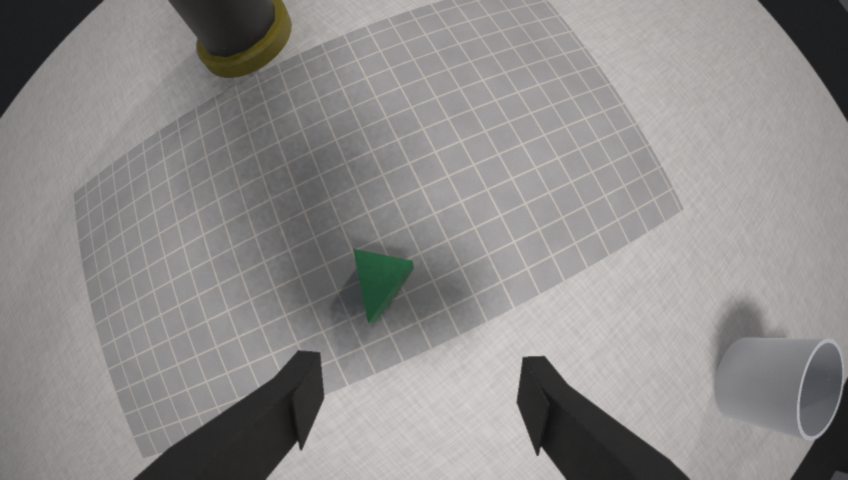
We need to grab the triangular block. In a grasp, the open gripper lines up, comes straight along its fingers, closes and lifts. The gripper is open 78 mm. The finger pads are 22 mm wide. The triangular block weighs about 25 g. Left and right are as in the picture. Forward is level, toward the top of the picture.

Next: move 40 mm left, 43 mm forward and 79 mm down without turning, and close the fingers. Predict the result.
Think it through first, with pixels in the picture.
Open fingertips: [293, 280] and [419, 285]
Their height above the table: 28 mm
Way in: clear.
The fingers overlap it by 17 mm from their tips.
Width at the pads: 27 mm
Once gripped, the pads press on it about 25° from head-on.
Weight: about 25 g
Center of mass: [381, 280]
The pads can hold that.
Answer: It's held firmly, and lifts cleanly.

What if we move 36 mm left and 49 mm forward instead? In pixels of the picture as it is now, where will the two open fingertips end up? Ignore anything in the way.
[244, 252] and [428, 258]

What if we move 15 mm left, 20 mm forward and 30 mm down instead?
[307, 322] and [471, 328]

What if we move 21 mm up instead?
[307, 385] and [533, 390]

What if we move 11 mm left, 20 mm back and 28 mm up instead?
[272, 442] and [504, 454]
